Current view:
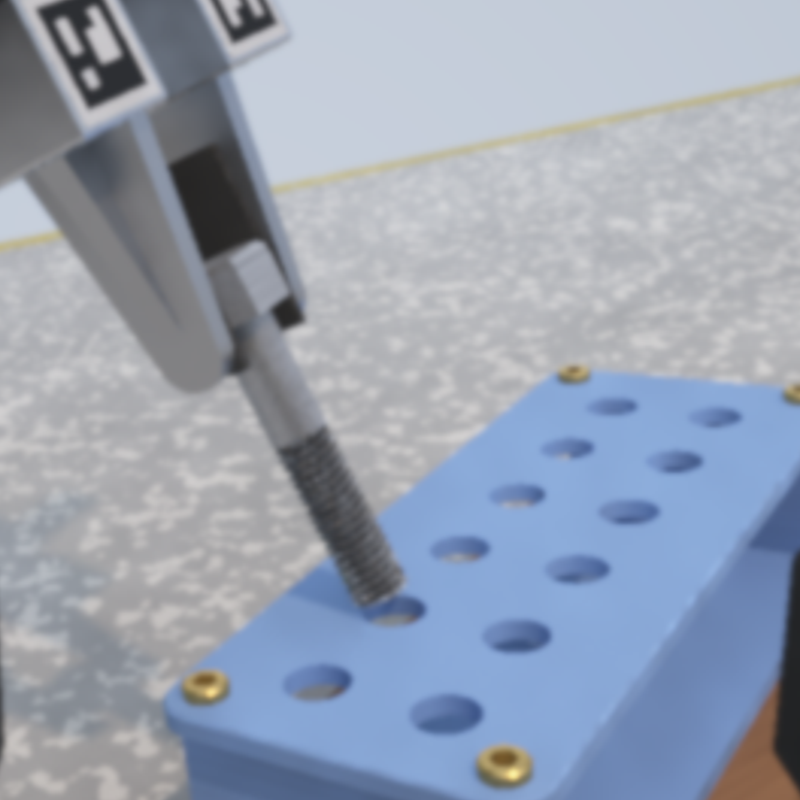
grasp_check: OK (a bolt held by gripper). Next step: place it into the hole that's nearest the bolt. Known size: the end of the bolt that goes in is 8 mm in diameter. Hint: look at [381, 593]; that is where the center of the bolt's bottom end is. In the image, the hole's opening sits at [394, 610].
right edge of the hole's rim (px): [426, 608]
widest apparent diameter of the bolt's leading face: 59 px
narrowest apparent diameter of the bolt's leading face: 20 px
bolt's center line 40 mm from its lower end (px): [241, 321]
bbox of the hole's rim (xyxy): [361, 595, 426, 626]
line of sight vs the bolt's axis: 71°
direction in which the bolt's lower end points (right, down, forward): [0.46, 0.88, 0.15]
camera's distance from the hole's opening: 19.3 cm
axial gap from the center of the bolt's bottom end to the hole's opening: 2.4 mm
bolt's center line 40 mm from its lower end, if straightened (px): [350, 298]
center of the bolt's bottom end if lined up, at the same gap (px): [392, 594]
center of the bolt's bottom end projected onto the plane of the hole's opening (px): [383, 609]

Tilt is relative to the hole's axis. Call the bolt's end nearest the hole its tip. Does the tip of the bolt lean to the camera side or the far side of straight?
It leans to the camera side, by 7°.

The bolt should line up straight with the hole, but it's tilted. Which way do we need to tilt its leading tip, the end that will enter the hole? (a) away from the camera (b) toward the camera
a

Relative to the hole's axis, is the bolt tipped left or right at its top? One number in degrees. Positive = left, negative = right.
+20

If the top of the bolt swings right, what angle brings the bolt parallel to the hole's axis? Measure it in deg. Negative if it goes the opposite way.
+20
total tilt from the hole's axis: 21°
